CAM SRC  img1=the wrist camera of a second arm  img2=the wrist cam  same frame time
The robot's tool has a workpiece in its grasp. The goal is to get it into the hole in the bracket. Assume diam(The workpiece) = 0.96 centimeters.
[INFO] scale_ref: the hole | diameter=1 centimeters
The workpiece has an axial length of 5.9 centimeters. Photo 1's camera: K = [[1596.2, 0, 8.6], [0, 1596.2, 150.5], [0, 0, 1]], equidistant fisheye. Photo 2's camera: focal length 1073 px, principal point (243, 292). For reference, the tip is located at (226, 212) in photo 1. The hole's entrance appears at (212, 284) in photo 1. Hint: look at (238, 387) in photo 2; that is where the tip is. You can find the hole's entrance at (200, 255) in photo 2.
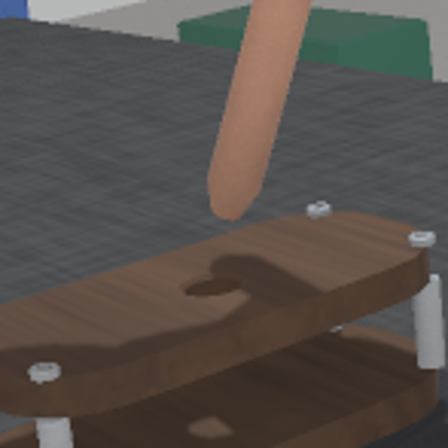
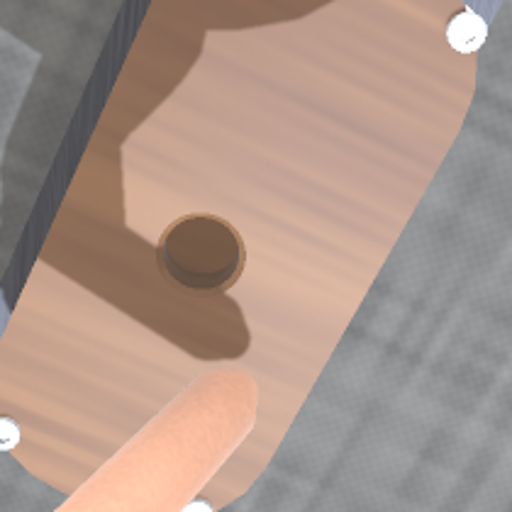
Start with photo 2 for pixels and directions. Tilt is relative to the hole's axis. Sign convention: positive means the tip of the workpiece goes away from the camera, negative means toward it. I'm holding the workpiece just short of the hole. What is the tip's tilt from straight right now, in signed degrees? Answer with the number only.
-2
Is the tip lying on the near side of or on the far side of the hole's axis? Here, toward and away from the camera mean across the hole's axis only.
far side
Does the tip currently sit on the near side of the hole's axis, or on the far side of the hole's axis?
far side
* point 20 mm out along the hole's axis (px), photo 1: (198, 170)
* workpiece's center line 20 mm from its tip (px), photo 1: (253, 111)
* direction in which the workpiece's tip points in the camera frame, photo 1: [-0.17, 0.88, 0.45]
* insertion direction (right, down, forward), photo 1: [0.16, 0.96, 0.23]
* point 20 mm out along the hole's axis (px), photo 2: (194, 316)
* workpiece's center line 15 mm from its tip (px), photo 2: (186, 442)
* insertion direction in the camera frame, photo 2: [0.00, -0.37, 0.93]
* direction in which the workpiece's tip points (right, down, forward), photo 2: [0.40, -0.35, 0.85]
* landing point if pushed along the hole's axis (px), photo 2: (238, 361)
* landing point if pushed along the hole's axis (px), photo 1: (231, 253)
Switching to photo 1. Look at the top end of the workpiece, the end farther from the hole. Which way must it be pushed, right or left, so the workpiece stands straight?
Left
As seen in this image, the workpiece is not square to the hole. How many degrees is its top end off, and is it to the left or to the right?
20 degrees, to the right
